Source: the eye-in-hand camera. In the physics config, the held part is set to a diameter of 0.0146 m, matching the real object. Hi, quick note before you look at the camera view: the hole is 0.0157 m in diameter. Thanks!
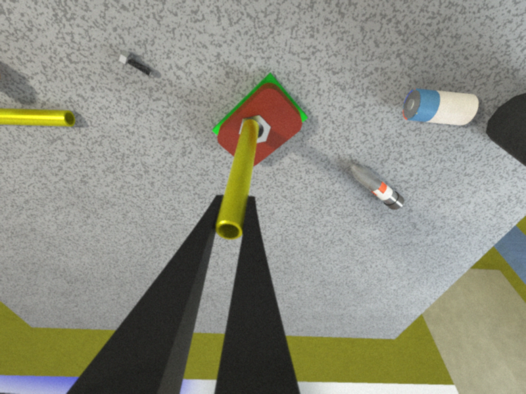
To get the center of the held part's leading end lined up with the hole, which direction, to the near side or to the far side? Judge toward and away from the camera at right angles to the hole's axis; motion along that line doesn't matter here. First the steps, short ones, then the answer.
Tip at (250, 127), hole at (254, 130)
Gap along the axis ≈ 2.3 mm
Pushed straight in, it lands at (250, 126)
Its miss has a component of 4.0 px to the near side
Scale that way ≈ 1.05 px/mm
Offset = 4.0 / 1.05 = 3.8 mm
Answer: far side
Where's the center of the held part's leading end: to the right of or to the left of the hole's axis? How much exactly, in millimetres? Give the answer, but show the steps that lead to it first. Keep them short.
Tip at (250, 127), hole at (254, 130)
Gap along the axis ≈ 2.3 mm
Pushed straight in, it lands at (250, 126)
Its miss has a component of 4.2 px left
Scale that way ≈ 1.14 px/mm
Offset = 4.2 / 1.14 = 3.7 mm
Answer: left, 3.7 mm
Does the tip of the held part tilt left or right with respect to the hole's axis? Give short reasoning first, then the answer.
Tip at (250, 127)
50 mm back along its center line: (244, 158)
If it were straight, that would be at (247, 158)
The difference has a component of 3.7 px left
At about 1.38 px/mm, that's 3.7 / 1.38 = 2.7 mm
Its tail end leans asin(2.7 / 50) = 3° that way, so its tip points right
Answer: right
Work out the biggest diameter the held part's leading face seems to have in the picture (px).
17 px
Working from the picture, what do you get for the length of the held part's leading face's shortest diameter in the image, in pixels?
15 px
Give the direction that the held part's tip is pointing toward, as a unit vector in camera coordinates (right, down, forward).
[0.05, -0.66, 0.75]
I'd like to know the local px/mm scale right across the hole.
1.1
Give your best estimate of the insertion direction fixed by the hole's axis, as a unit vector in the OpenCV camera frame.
[0.00, -0.66, 0.75]
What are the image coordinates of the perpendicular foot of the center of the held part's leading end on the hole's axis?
(254, 131)
